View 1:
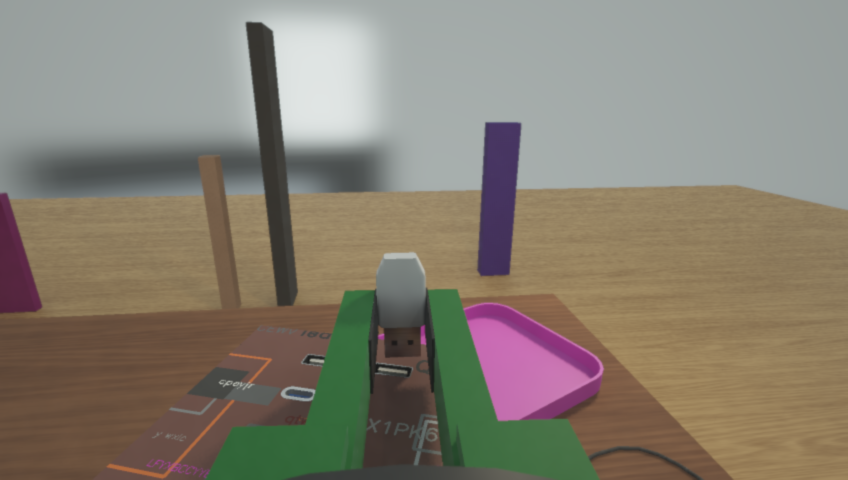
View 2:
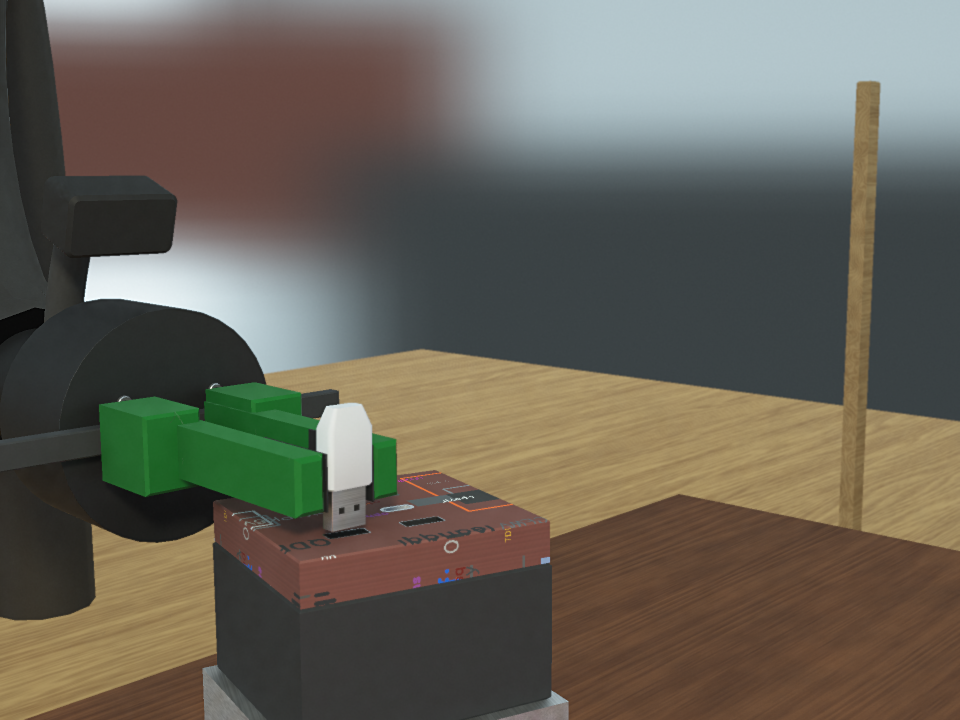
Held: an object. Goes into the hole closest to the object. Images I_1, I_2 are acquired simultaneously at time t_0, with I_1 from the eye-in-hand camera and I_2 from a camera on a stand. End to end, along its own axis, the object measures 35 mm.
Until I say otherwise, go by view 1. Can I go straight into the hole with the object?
Not yet. Turn the object 14° clockwise, as seen from its rear end. Move the object 3.7 mm left and 3.8 mm toward the camera. Then push it straight in.

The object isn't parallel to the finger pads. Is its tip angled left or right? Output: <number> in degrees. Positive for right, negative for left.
1
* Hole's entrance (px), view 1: (392, 370)
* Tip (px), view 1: (402, 353)
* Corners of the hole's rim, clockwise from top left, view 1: (375, 363), (412, 367), (409, 377), (371, 372)
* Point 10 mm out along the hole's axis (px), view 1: (391, 343)
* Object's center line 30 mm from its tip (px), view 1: (400, 270)
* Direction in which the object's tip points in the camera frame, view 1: [0.02, 0.95, 0.31]
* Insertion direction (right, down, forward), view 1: [0.00, 0.95, 0.31]
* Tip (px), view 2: (344, 527)
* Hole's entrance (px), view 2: (346, 533)
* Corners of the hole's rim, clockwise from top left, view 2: (322, 534), (362, 528), (370, 532), (329, 539)
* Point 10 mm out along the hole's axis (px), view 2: (345, 499)
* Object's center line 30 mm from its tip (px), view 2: (344, 423)
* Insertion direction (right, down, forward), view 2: [0.00, 0.99, 0.15]
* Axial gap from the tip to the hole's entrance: 3.5 mm
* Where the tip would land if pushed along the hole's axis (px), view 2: (344, 539)
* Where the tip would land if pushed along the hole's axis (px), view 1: (403, 362)
